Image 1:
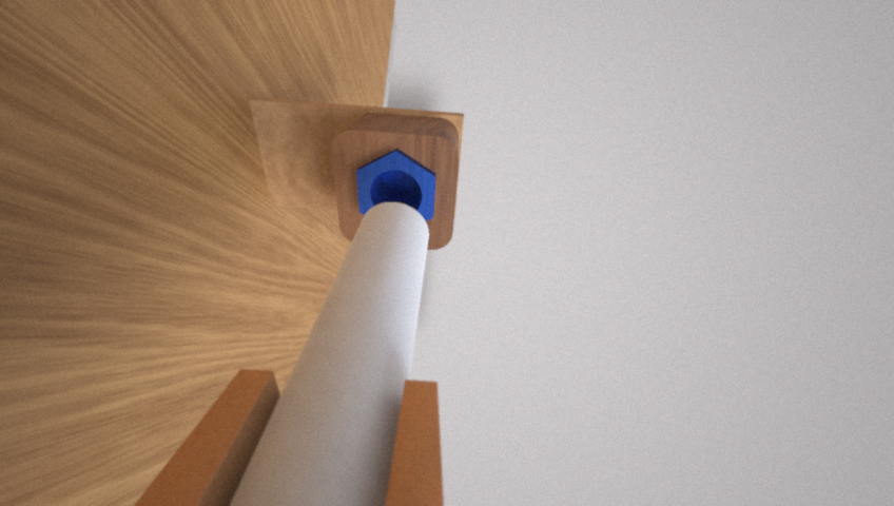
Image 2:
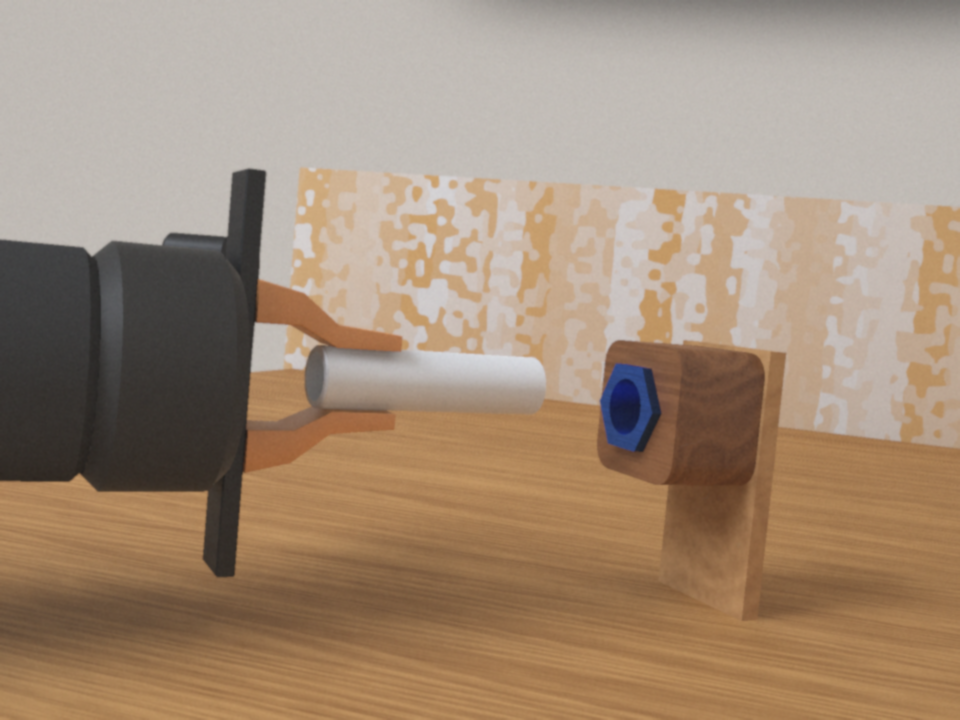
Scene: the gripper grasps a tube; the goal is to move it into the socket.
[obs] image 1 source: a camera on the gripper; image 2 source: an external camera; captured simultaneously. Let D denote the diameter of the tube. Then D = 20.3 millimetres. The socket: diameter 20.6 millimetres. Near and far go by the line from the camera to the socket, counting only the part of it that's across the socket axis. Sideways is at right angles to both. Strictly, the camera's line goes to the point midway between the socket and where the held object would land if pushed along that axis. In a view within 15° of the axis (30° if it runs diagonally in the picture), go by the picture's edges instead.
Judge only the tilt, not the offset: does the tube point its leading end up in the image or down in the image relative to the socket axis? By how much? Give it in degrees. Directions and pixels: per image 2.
0 degrees
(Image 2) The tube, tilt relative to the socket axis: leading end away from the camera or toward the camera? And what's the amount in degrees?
Away, 4 degrees
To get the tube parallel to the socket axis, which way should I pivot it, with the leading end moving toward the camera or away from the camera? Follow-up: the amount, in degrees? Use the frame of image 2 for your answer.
Toward, 4 degrees
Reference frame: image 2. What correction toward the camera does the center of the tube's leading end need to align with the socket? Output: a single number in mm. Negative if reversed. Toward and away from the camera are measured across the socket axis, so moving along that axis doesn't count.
3.3
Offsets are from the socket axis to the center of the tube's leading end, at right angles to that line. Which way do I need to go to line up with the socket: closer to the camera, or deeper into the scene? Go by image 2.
Closer to the camera.
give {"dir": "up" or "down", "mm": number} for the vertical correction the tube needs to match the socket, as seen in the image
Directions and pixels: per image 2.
{"dir": "down", "mm": 5.8}
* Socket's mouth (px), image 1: (396, 195)
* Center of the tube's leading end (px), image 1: (394, 232)
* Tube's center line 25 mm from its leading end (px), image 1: (378, 288)
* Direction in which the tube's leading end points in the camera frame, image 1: [0.03, -0.57, 0.82]
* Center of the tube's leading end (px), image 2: (530, 386)
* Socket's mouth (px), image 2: (624, 406)
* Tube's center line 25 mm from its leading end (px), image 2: (468, 383)
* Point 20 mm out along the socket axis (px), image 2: (577, 404)
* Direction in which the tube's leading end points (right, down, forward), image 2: [0.87, 0.05, 0.49]
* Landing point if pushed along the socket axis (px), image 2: (620, 390)
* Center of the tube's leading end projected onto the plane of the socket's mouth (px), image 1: (409, 187)
